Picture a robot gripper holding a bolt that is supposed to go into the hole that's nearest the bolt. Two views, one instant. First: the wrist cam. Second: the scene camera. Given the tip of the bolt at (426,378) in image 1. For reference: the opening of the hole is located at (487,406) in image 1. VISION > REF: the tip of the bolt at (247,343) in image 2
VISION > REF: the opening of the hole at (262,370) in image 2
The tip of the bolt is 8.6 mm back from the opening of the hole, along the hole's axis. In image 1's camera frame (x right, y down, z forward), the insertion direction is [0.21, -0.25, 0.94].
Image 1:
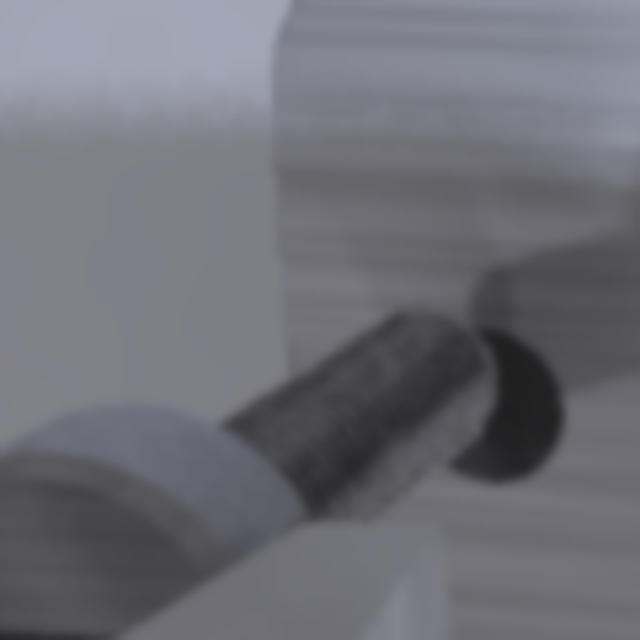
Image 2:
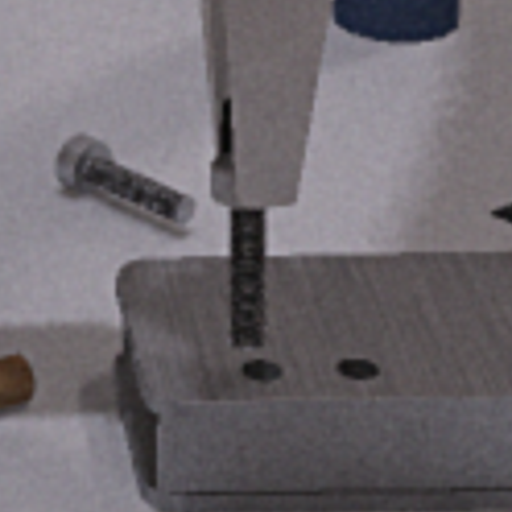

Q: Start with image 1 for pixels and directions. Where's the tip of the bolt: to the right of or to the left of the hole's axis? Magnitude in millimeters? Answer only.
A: left, 0.4 mm
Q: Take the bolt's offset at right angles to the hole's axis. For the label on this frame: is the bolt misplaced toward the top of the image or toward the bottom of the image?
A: Top
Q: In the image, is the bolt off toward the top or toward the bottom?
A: Top
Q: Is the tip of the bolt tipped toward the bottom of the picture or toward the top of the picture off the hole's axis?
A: down
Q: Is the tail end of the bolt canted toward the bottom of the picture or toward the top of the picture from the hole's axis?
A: up
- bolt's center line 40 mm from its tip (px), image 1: (166,576)
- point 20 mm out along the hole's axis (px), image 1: (359,498)
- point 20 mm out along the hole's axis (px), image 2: (265,305)
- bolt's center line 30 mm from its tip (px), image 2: (247,239)
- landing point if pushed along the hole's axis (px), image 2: (245,371)
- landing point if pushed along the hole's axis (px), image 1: (479,344)
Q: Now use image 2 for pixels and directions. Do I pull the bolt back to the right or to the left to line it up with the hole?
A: right
